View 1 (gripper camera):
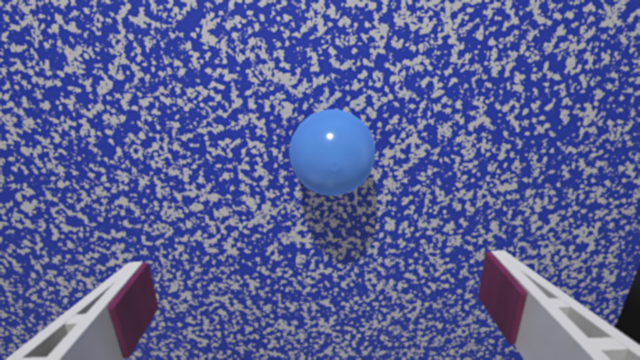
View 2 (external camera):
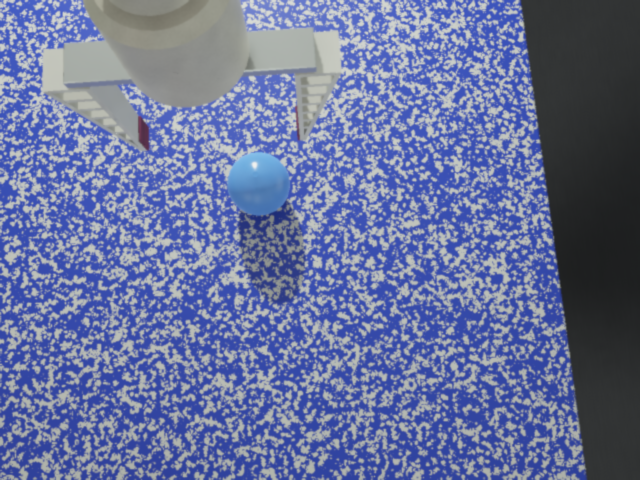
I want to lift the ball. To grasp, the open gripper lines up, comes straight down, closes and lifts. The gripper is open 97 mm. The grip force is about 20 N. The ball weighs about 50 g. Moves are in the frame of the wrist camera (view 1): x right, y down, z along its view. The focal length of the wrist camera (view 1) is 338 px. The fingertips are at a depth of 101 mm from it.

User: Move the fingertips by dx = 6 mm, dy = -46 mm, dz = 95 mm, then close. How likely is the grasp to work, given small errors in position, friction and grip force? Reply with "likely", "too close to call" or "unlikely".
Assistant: unlikely

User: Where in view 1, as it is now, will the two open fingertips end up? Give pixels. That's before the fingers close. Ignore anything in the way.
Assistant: [245, 154] and [412, 149]

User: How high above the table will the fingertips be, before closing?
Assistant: 45 mm
